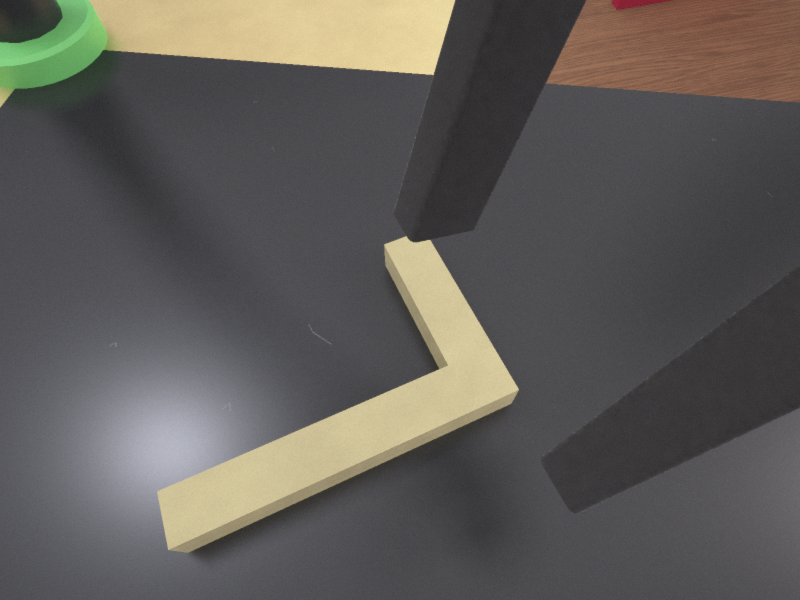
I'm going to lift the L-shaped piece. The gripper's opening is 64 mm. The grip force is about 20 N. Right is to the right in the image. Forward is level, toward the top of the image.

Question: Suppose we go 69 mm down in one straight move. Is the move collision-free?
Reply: Yes
